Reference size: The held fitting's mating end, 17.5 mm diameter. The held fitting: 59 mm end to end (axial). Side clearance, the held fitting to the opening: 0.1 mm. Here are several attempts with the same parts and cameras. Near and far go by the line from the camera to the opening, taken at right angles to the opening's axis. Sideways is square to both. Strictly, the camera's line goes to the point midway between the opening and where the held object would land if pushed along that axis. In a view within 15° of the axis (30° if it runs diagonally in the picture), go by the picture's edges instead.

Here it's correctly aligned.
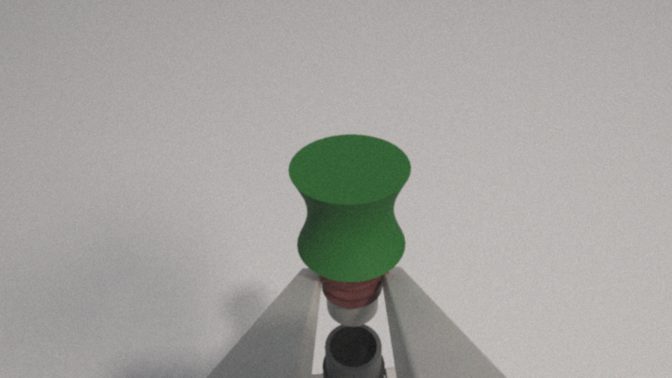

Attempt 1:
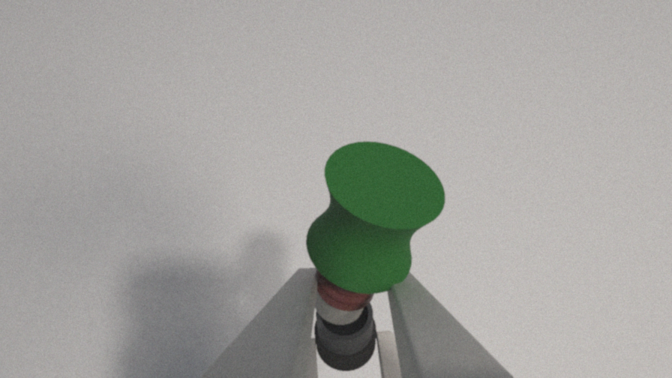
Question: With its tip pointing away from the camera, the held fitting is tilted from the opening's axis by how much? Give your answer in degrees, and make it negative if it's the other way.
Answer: -3
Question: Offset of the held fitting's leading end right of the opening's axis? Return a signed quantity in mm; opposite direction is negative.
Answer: -2
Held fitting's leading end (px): (337, 303)
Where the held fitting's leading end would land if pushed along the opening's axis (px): (338, 320)

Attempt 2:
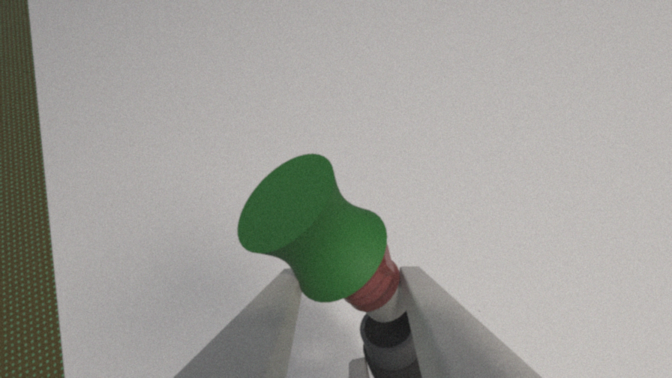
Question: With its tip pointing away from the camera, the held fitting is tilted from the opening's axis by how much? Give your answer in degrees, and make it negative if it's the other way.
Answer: 1
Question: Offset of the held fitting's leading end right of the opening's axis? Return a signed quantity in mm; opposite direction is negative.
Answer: 3
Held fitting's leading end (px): (389, 299)
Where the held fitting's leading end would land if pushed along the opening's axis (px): (397, 326)

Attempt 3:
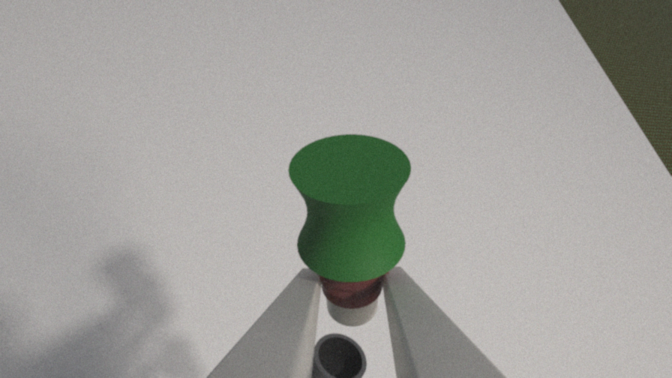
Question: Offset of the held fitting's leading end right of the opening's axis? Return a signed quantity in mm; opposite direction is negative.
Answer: -5
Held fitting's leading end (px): (352, 306)
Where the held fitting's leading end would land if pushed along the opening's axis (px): (326, 353)
